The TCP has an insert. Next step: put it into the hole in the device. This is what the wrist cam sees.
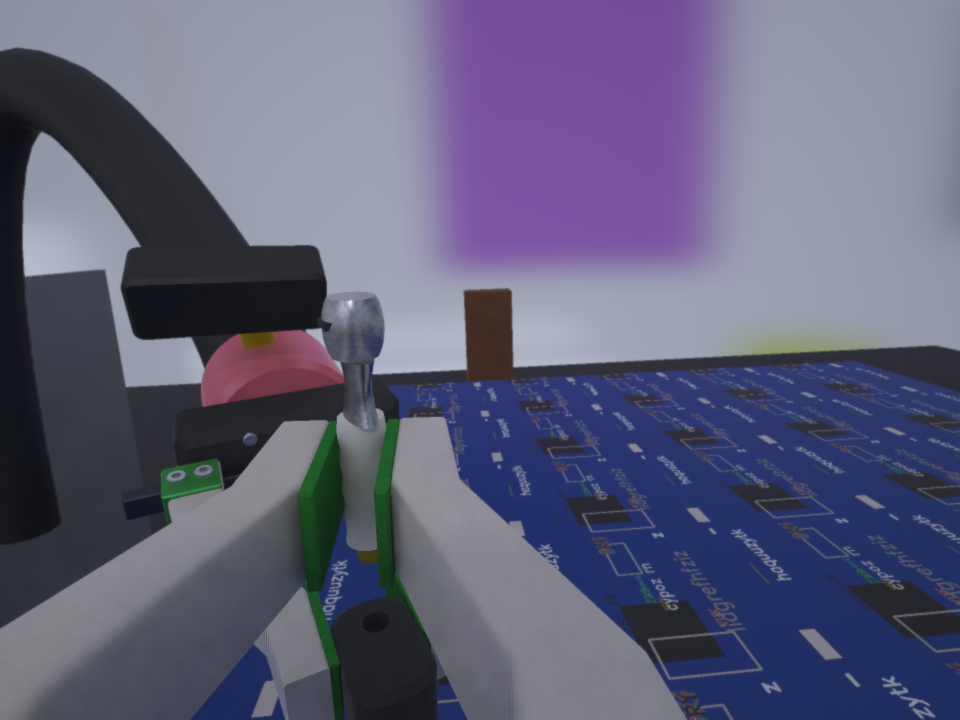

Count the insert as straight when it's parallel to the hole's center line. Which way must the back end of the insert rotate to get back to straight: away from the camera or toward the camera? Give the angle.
Toward the camera, 3°
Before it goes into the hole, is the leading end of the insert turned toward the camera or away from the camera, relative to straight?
toward
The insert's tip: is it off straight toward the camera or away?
Toward, by 3°.
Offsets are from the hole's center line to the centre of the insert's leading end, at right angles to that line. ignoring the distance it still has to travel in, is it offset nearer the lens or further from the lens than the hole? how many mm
nearer the lens, 6 mm
